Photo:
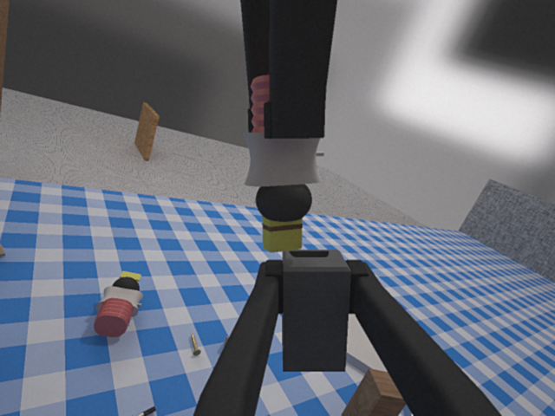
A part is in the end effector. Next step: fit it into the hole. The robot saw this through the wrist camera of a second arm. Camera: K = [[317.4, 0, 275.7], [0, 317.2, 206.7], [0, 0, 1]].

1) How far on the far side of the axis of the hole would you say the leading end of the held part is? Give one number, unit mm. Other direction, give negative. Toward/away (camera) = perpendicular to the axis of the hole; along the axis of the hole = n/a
-11
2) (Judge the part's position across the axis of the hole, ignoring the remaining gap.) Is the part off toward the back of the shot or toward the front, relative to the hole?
Toward the front
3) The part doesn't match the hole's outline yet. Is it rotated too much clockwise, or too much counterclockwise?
It's rotated too much counterclockwise.
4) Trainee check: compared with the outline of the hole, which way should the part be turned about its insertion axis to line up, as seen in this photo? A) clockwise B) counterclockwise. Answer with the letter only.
A
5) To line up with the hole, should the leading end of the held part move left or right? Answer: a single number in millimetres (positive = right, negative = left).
14
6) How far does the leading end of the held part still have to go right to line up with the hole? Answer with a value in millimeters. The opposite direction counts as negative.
14
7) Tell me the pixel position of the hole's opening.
[309, 253]
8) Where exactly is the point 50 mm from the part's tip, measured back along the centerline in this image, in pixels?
[283, 148]
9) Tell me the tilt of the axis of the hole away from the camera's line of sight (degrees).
69 degrees
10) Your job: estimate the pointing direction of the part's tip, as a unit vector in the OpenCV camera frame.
[0.01, 0.97, 0.23]
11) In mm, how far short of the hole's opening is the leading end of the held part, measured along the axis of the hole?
7 mm
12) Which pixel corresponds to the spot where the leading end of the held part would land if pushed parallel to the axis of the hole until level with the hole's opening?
[283, 260]
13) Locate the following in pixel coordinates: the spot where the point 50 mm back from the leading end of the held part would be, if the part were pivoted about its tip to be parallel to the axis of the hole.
[284, 148]
